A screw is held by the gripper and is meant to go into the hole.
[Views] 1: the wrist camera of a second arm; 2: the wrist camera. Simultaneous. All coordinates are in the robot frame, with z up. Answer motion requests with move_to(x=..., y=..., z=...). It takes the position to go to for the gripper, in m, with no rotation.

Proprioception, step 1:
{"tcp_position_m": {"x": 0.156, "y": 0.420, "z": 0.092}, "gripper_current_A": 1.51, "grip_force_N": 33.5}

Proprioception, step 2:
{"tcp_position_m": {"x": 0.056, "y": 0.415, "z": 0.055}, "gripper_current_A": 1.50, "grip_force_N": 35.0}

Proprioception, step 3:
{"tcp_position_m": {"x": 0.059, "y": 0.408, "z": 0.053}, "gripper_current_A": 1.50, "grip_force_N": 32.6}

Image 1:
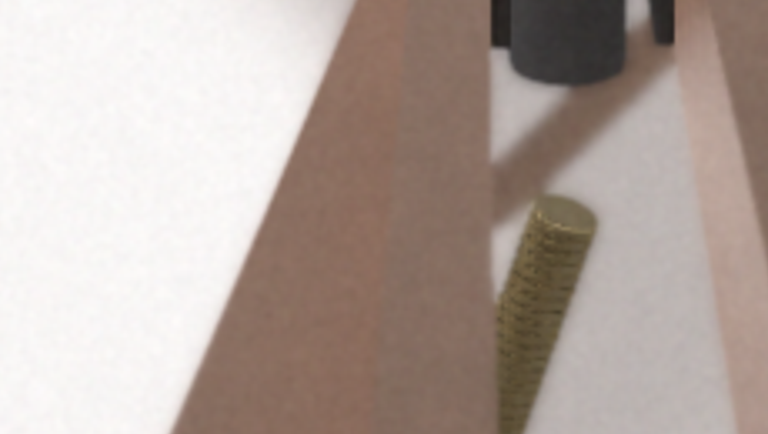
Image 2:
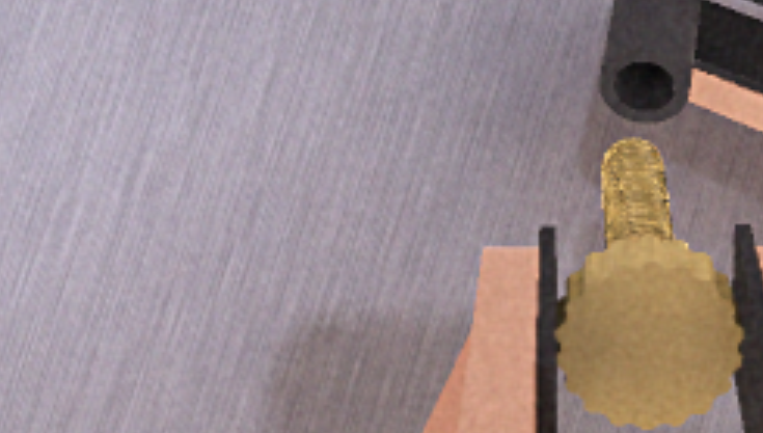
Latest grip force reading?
32.6 N
